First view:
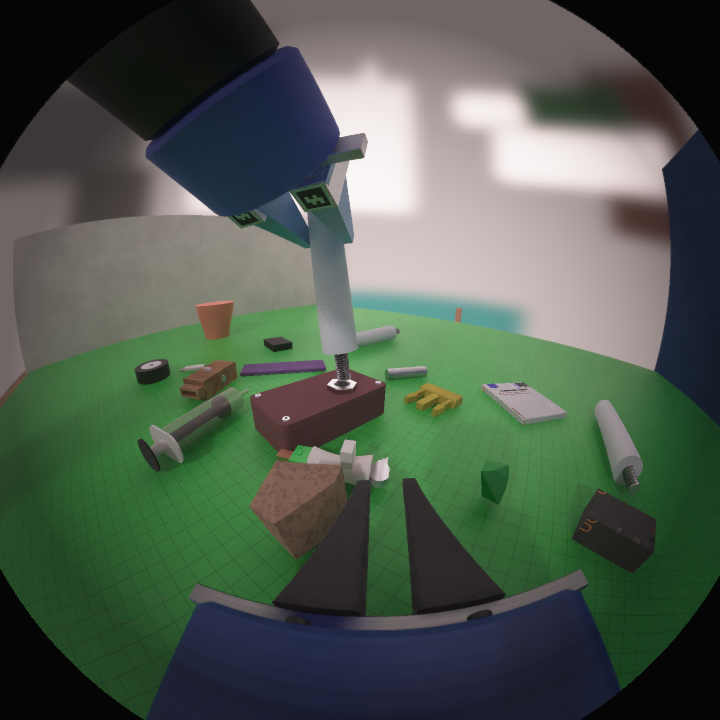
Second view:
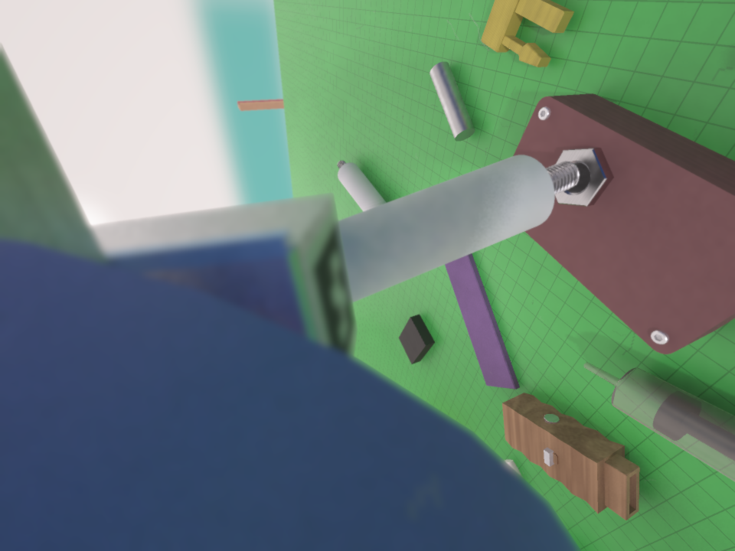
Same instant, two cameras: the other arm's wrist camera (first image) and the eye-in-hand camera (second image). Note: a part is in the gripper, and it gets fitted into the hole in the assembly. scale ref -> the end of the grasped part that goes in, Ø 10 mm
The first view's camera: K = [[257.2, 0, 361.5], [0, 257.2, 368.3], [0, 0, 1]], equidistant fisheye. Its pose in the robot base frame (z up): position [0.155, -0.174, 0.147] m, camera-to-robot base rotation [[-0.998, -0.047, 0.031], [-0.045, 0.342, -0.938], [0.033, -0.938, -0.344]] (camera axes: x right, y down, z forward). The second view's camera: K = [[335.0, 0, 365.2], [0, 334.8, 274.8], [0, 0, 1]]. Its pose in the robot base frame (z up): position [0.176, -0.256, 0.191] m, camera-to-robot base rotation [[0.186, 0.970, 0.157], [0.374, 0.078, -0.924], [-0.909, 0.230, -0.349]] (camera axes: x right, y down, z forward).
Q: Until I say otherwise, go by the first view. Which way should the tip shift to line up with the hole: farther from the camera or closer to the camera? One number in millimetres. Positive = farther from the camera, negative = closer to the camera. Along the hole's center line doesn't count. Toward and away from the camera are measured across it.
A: 0.5
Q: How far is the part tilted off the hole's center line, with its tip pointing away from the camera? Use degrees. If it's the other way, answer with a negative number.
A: -3
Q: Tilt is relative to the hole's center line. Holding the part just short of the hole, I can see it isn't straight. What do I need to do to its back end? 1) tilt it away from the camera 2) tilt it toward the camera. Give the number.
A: 2
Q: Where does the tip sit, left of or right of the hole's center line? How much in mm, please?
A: 1.5 mm right
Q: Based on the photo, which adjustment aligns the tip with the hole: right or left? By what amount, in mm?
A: 1.5 mm left
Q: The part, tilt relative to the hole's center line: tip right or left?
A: Right
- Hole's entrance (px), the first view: (342, 383)
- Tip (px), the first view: (344, 379)
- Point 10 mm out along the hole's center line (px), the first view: (342, 370)
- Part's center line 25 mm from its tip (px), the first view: (339, 344)
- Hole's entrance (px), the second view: (574, 178)
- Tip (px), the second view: (567, 174)
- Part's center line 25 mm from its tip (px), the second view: (513, 195)
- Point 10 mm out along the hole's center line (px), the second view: (554, 181)
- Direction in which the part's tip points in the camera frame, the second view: [0.89, -0.37, 0.29]
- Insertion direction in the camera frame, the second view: [0.91, -0.23, 0.35]
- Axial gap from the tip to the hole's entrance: 3.7 mm
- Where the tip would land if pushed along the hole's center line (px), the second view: (574, 173)
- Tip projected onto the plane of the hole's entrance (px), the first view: (344, 383)
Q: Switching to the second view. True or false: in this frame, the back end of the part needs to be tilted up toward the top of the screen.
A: True
